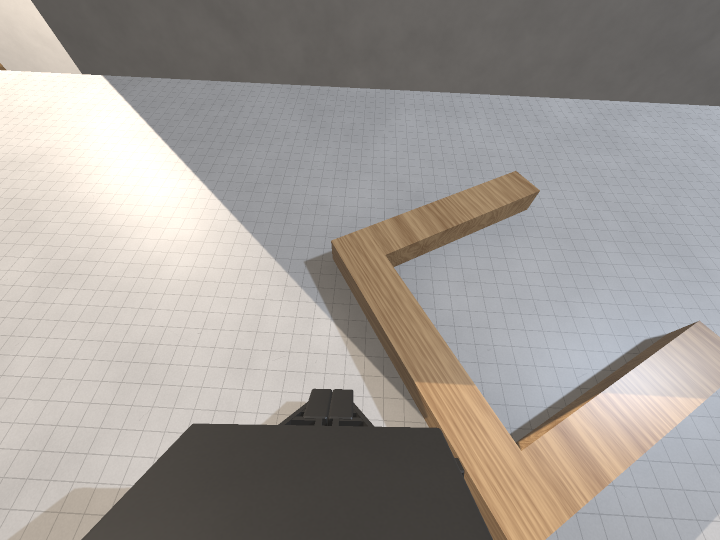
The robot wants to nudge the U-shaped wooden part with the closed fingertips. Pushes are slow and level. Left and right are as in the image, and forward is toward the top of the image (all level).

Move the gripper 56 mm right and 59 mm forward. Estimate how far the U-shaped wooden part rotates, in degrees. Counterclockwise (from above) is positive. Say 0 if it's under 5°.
-14
